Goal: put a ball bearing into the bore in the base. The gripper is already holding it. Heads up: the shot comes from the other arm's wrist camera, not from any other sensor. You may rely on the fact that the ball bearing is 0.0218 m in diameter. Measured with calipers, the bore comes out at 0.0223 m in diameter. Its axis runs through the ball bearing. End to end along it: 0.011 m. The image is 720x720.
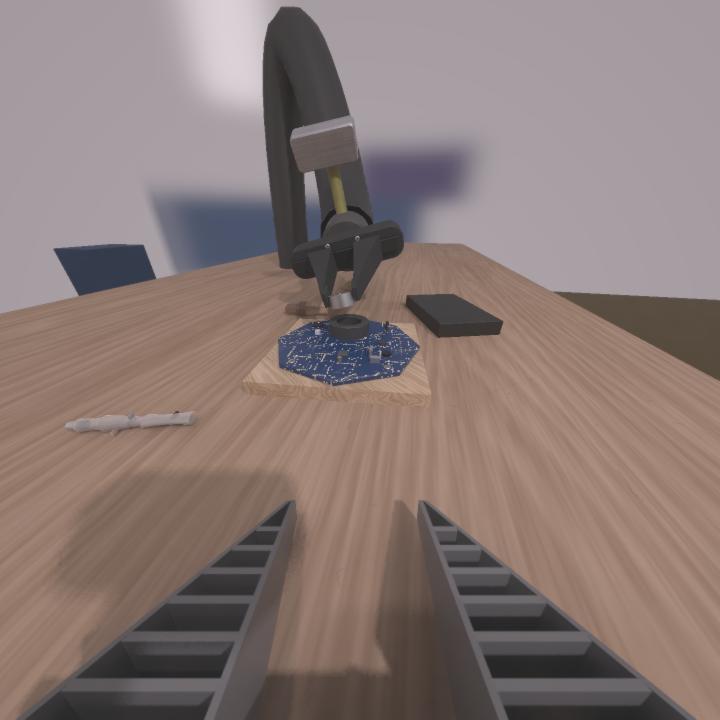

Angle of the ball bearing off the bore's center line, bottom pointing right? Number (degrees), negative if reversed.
13
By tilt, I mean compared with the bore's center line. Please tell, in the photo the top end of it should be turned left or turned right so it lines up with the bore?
right
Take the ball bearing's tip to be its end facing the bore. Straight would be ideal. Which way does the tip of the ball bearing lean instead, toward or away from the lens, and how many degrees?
Toward the lens, 10°
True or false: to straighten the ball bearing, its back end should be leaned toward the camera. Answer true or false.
true
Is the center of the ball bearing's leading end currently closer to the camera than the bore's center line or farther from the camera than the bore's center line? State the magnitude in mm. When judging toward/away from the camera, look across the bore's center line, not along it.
Can't tell exactly from this view: probably between 12.0 mm closer and 1.0 mm closer. I'd look again from closer, or from another side.
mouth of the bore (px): (348, 320)
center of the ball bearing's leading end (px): (343, 305)
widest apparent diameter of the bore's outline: 25 px
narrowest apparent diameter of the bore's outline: 9 px
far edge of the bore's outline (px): (348, 316)
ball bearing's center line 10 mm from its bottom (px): (340, 294)
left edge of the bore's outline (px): (336, 320)
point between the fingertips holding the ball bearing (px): (340, 297)
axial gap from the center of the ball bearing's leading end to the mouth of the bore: 14.6 mm
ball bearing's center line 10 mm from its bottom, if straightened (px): (343, 294)
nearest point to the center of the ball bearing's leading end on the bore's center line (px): (348, 304)
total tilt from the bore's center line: 16 degrees
